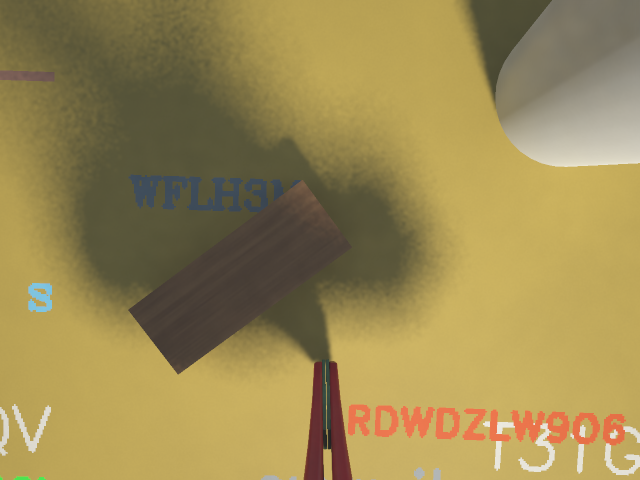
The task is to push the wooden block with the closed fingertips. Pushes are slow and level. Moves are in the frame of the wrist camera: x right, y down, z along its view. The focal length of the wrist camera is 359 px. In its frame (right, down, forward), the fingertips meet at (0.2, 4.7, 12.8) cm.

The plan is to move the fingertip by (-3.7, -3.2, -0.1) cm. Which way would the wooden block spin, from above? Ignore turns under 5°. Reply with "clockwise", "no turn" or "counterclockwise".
clockwise

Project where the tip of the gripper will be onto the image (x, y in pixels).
(221, 280)
